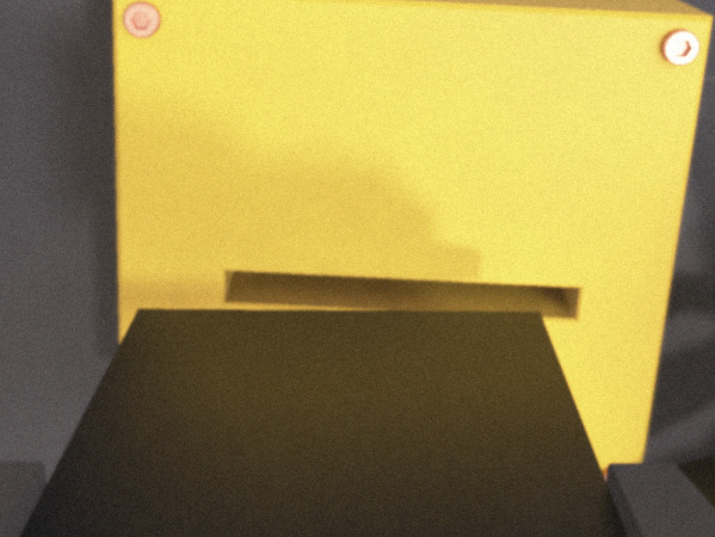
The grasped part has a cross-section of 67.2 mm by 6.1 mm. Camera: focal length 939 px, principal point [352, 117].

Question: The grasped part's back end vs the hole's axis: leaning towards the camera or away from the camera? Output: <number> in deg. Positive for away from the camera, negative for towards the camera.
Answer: -1
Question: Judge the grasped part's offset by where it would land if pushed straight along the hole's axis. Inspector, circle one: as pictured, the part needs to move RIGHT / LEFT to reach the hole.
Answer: Right
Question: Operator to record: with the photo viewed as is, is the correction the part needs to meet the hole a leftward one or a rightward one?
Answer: Rightward
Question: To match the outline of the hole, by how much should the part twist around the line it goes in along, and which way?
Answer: Clockwise, 3°.
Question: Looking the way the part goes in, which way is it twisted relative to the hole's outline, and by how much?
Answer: Counterclockwise, 3°
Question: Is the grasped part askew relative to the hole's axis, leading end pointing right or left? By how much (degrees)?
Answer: 1° right
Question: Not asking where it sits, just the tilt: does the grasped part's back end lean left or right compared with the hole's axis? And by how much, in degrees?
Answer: 1° left
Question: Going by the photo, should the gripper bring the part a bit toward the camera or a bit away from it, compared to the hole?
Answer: A bit away from the camera, 5.5 mm.
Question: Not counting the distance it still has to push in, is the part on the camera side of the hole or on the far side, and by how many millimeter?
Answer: On the camera side, 5.5 mm.
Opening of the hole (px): [401, 296]
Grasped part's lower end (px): [338, 325]
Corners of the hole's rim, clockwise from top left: [224, 271], [580, 288], [576, 320], [224, 303]
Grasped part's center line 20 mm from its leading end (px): [334, 389]
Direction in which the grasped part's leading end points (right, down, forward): [0.02, -0.26, 0.97]
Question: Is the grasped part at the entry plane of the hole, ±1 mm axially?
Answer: No
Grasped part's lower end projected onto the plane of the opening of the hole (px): [340, 271]
